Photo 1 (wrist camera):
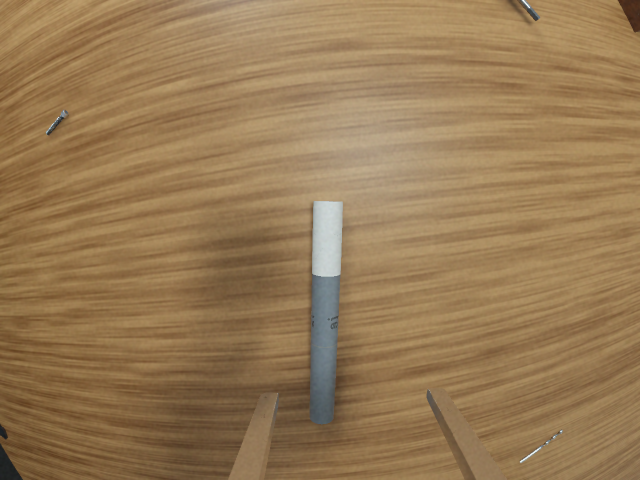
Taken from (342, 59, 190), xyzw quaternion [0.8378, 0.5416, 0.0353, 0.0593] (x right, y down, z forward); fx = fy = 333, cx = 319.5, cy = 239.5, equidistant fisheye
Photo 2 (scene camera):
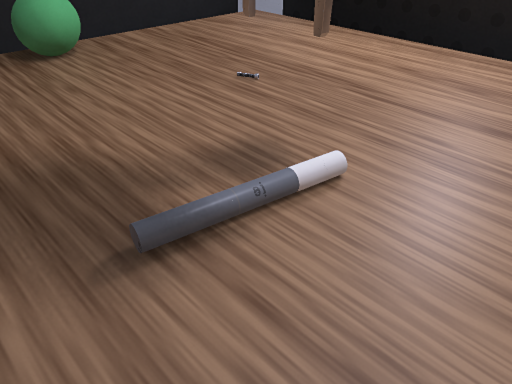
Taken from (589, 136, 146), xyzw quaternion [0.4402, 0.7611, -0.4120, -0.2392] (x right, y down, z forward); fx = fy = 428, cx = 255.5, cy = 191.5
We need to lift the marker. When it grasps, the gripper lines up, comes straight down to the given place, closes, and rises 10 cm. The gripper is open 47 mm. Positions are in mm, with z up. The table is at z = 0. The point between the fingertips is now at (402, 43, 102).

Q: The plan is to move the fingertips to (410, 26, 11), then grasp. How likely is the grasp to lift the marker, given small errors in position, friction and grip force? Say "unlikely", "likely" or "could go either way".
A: could go either way

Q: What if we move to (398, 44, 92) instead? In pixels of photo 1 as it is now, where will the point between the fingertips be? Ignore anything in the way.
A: (349, 371)

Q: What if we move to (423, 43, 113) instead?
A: (381, 462)

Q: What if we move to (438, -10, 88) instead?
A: (267, 474)
